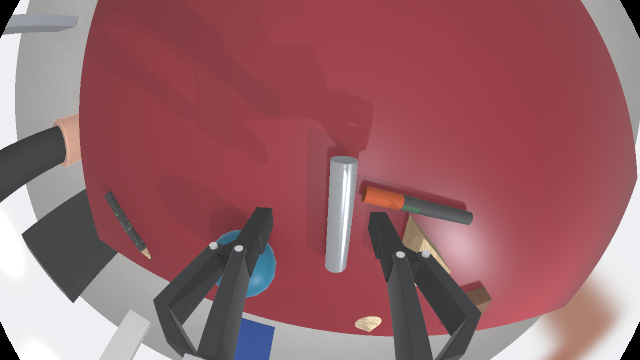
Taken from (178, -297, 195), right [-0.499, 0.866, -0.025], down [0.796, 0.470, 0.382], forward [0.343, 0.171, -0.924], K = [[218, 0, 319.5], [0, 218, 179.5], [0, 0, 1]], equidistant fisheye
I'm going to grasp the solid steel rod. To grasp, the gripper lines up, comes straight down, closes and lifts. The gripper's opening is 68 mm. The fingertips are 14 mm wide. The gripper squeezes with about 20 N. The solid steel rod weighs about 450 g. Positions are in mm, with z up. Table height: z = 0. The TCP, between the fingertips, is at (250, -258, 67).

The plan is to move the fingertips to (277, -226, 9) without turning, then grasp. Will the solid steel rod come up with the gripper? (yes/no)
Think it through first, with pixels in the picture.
Open fingertips: (303, 219) and (369, 221)
Their height above the table: 9 mm
Way in: clear.
The fingers overlap it by 15 mm from their tips.
Width at the pads: 24 mm
Once gripped, the pads press on it head-on.
Weight: about 450 g
Center of mass: (339, 220), 3 mm horizontally from the middle of where it's gripped
The pads can hold that.
Answer: yes

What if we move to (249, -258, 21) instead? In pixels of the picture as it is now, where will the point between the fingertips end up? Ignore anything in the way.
(322, 189)

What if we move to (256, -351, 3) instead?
(235, 142)
